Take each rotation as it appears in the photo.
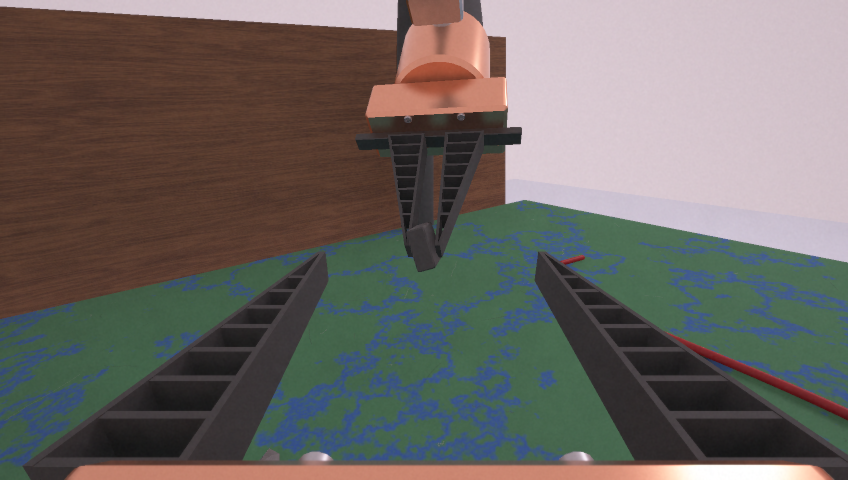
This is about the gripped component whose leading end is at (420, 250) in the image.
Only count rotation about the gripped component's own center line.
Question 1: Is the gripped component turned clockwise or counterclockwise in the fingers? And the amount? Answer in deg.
Counterclockwise, 16°

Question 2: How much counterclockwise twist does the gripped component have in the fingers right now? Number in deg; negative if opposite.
16
